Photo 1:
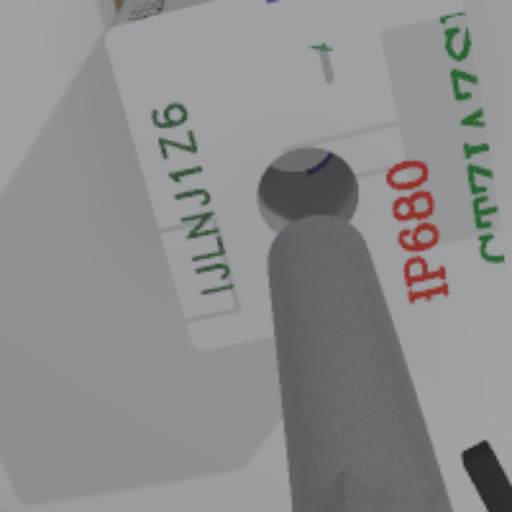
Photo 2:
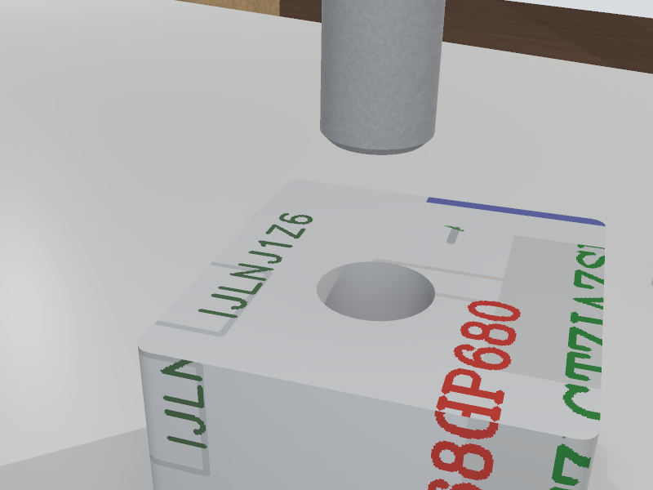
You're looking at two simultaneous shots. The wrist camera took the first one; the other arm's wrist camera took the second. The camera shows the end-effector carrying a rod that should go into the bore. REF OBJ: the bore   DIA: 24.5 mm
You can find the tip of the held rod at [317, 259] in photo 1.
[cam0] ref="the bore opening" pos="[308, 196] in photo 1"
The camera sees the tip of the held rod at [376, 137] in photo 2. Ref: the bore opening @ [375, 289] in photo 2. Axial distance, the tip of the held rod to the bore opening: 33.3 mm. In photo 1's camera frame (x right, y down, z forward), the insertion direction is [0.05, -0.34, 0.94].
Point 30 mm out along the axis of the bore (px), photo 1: [319, 247]
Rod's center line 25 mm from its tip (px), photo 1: [330, 316]
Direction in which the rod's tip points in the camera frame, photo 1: [0.04, -0.34, 0.94]
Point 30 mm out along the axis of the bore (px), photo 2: [381, 152]
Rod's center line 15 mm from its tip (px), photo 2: [380, 58]
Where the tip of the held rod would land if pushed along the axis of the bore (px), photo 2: [370, 291]
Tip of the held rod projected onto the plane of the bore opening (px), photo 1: [305, 200]
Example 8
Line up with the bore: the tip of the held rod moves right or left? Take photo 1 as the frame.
Right
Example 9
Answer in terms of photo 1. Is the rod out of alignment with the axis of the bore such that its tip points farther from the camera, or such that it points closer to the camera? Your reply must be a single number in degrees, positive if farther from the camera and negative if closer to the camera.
-0.5
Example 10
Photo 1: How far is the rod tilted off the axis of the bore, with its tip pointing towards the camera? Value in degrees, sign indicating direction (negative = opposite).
0.5
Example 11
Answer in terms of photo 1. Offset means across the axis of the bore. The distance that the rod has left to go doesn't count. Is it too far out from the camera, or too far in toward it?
Too far out from the camera, 1 mm.
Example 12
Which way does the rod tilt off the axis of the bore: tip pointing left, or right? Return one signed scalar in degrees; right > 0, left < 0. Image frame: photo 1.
-0.4
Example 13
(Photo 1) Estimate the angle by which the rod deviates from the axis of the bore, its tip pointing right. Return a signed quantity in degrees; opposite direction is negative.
-0.4
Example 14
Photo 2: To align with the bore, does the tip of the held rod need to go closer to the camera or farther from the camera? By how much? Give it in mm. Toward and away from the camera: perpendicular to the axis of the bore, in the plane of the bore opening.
1 mm farther
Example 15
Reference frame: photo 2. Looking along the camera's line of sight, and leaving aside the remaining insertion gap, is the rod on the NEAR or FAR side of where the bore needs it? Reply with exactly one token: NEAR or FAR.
NEAR
